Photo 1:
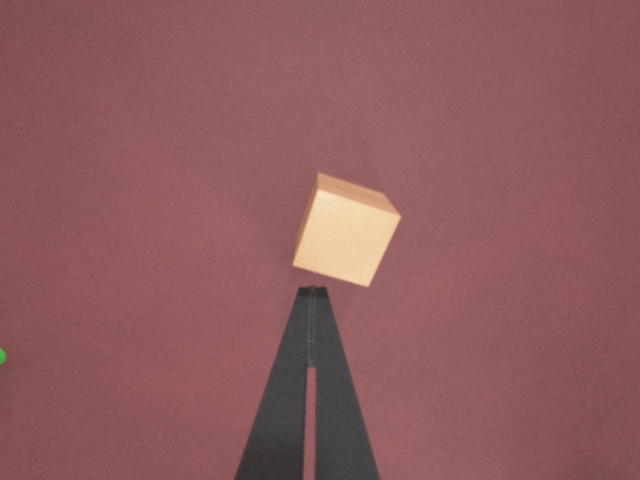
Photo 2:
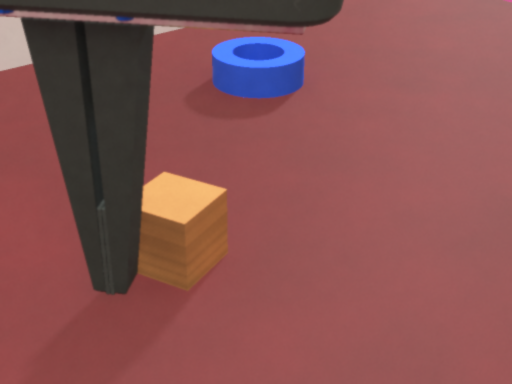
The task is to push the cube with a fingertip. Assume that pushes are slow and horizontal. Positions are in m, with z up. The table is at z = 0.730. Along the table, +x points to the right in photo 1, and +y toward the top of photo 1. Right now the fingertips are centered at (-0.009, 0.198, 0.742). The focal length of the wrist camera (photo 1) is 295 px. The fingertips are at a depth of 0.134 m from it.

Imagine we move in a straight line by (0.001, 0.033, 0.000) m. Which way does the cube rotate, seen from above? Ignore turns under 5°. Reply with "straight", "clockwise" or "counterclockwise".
clockwise

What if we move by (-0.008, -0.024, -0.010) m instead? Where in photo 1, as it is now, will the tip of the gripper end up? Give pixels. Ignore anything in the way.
(298, 324)

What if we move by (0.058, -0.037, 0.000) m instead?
(428, 358)
